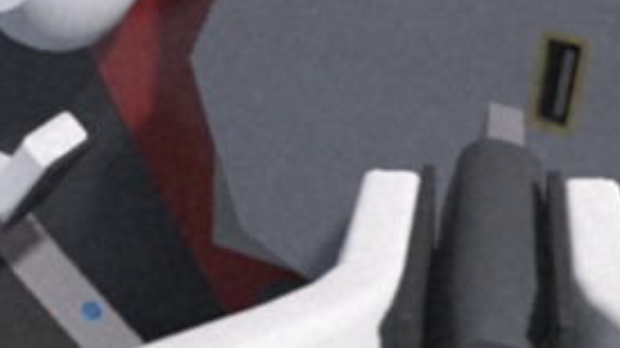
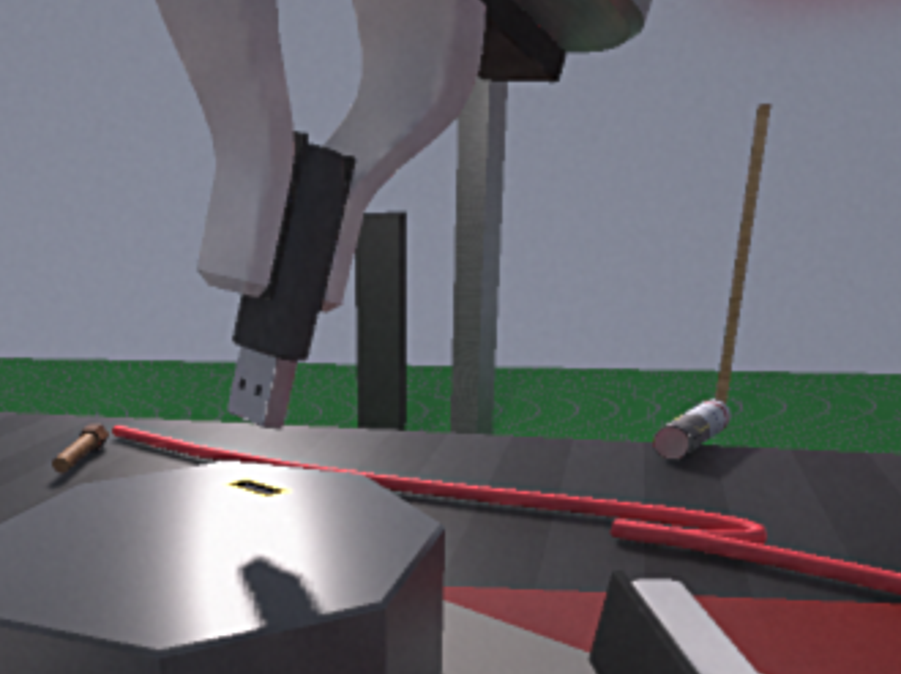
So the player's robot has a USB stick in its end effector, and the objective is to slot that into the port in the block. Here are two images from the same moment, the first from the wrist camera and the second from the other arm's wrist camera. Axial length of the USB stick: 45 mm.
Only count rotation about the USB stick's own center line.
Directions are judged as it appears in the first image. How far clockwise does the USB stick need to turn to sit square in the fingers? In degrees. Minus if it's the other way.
-15
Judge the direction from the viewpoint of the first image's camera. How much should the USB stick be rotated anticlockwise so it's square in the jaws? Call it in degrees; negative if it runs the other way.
15
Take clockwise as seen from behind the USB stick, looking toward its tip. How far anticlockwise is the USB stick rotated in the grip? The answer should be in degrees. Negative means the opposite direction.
-15
